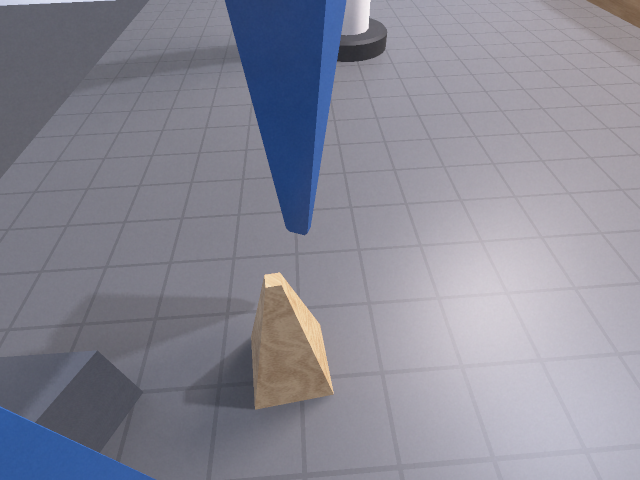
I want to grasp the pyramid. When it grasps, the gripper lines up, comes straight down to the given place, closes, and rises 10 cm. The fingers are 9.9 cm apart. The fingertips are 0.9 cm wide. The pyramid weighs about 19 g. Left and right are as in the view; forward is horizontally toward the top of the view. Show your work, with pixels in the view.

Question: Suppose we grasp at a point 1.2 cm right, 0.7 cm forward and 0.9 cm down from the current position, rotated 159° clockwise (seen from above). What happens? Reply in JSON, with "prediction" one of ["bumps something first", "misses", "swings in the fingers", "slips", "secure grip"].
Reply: Open fingertips: (287, 231) and (275, 472)
Their height above the table: 3.8 cm
Way in: clear.
The fingers overlap it by 3.0 cm from their tips.
Width at the pads: 1.9 cm
Once gripped, the pads press on it about 15° from head-on.
Weight: about 19 g
Center of mass: (286, 345), 0.0 cm horizontally from the middle of where it's gripped
The pads can hold that.
Answer: {"prediction": "secure grip"}
